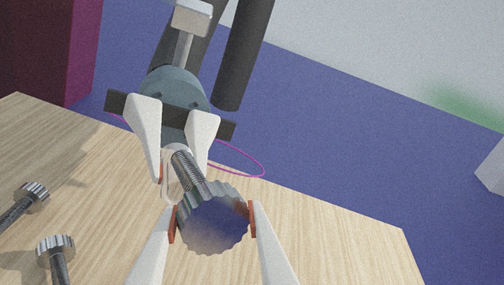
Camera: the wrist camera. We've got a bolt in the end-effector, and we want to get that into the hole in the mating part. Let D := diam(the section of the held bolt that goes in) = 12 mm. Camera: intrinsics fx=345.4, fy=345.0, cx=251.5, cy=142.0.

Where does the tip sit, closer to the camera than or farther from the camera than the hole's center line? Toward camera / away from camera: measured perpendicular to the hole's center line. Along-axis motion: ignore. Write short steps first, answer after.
Tip at [181, 158], hole at [178, 193]
Gap along the axis ≈ 10.2 mm
Pushed straight in, it lands at [180, 150]
Its miss has a component of 42.3 px closer to the camera
Scale that way ≈ 1.5 px/mm
Offset = 42.3 / 1.5 = 28.2 mm
Final answer: Closer

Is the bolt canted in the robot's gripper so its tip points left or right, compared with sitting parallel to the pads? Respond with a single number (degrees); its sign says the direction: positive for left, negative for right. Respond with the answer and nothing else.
19

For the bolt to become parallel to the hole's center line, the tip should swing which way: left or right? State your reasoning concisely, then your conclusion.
Tip at [181, 158]
50 mm back along its center line: [208, 208]
If it were straight, that would be at [186, 211]
The difference has a component of 21.6 px right
At about 2.42 px/mm, that's 21.6 / 2.42 = 8.9 mm
Its tail end leans asin(8.9 / 50) = 10° that way, so its tip points left
Final answer: Right

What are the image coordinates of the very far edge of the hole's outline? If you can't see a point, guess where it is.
[179, 202]

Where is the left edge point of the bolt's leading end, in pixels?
[170, 160]

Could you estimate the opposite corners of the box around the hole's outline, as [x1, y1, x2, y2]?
[167, 183, 189, 202]

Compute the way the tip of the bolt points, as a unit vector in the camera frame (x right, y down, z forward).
[-0.40, -0.39, 0.83]

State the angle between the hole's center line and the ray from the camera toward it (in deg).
32

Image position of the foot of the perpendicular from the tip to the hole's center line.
[179, 202]
